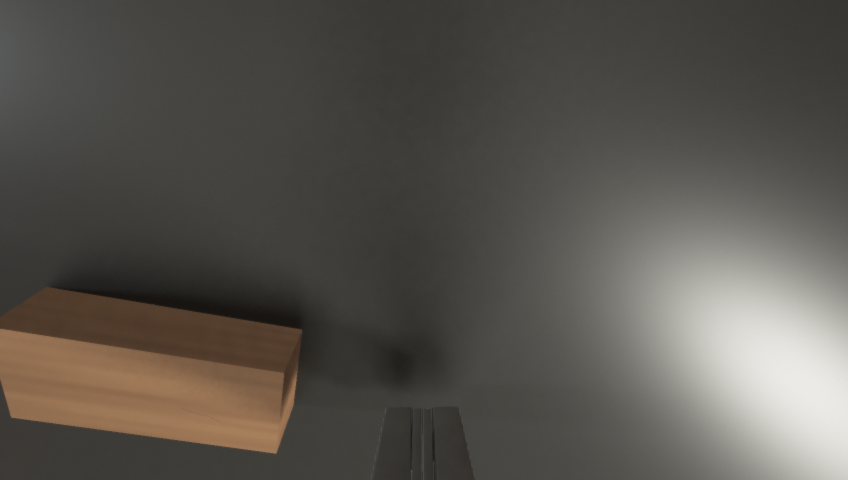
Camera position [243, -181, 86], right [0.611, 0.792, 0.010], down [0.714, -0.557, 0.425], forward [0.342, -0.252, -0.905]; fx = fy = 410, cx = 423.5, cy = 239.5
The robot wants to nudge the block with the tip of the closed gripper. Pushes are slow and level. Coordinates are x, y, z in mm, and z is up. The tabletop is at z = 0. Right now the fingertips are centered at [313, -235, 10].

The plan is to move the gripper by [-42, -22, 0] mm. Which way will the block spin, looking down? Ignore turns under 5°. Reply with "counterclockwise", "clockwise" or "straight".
counterclockwise
